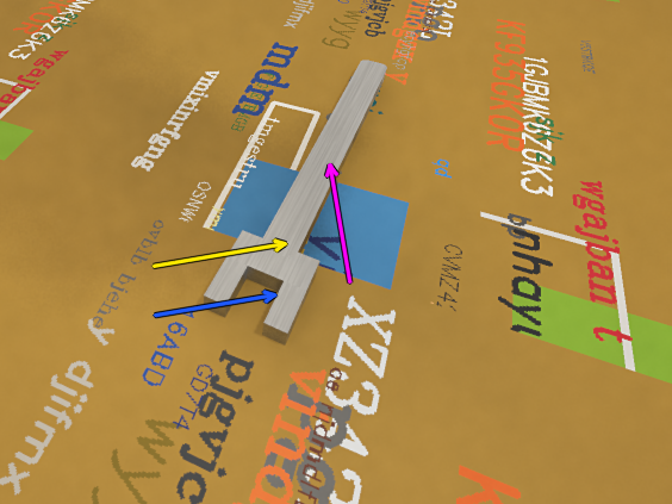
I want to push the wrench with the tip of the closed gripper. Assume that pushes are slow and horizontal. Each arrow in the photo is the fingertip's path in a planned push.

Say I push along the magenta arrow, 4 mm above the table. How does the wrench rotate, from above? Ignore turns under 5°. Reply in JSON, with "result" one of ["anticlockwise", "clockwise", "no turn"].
{"result": "no turn"}
